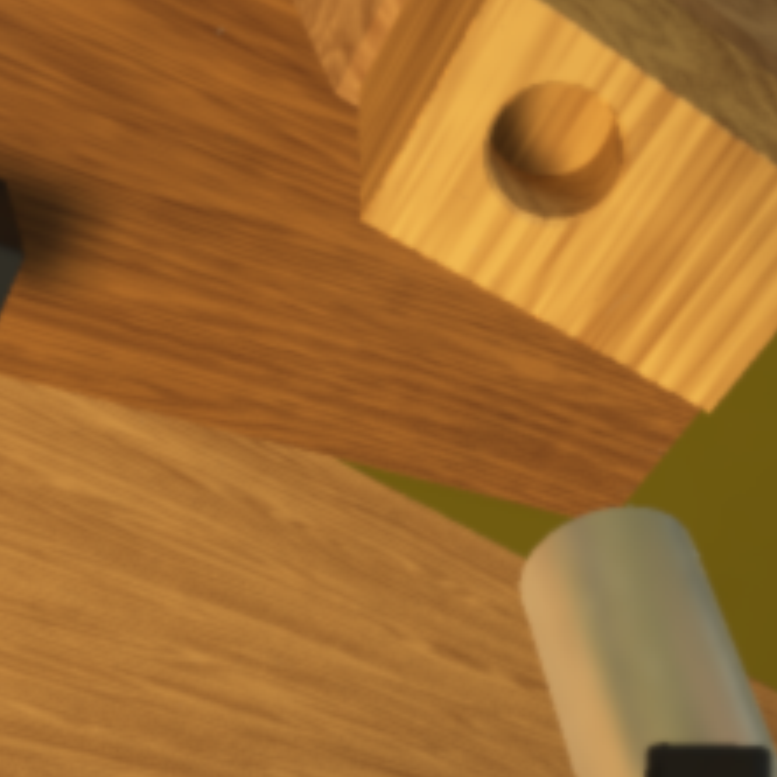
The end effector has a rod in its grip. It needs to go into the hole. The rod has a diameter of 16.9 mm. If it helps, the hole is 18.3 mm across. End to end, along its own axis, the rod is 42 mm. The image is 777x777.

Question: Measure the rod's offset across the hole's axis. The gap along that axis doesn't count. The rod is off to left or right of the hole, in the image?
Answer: Left

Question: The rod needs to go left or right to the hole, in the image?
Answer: Right

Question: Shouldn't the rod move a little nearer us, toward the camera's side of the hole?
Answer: No

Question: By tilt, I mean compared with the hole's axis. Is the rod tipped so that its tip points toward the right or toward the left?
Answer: Its tip points toward the left.

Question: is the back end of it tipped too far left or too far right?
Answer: right

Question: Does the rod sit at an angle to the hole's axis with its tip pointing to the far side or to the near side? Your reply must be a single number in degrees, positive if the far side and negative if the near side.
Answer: -8

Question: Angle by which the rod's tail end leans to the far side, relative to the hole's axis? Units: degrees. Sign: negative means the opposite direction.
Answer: 8
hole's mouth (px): (556, 157)
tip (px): (608, 572)
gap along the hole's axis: 86.3 mm
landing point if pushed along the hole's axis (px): (531, 144)
